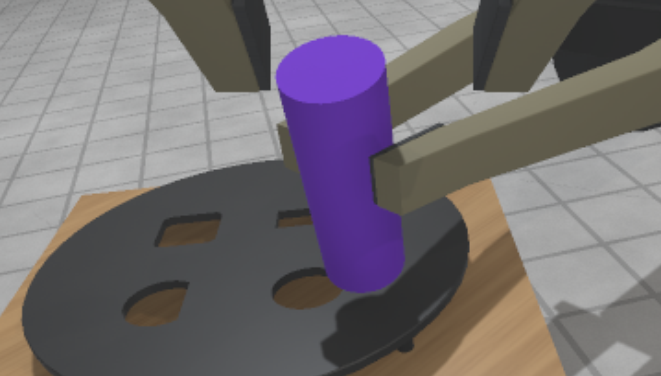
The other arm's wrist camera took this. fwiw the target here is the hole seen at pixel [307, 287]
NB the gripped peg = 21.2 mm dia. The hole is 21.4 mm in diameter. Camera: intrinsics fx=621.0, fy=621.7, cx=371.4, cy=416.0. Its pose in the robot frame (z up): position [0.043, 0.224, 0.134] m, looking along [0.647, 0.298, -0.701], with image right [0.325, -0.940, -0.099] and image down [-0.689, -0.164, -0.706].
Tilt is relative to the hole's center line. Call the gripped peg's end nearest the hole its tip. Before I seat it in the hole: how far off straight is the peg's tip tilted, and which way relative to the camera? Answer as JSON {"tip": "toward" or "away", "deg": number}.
{"tip": "away", "deg": 16}
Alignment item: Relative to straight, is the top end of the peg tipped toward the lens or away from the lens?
The top end is tipped 16° toward the lens.
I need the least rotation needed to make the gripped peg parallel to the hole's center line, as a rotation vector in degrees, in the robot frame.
[-4, 16, 0]
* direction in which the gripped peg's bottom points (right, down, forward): [0.12, 0.48, 0.87]
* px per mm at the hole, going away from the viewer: 1.9
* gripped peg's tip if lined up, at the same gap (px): (300, 251)
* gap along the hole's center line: 11.7 mm
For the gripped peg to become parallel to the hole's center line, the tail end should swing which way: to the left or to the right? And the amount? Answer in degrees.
3° right
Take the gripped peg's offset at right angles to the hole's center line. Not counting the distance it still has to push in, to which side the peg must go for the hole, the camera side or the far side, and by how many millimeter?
To the far side, 10.6 mm.
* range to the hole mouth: 18.4 cm
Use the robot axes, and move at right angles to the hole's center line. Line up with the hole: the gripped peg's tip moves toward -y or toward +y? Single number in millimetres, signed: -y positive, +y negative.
-19.6
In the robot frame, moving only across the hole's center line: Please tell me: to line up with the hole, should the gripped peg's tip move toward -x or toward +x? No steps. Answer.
+x
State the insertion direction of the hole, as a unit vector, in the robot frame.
[0.00, 0.00, -1.00]
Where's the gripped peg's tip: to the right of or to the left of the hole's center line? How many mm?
16.6 mm right
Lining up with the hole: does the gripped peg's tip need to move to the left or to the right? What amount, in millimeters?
16.6 mm left
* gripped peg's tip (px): (364, 261)
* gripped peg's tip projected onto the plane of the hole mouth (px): (369, 298)
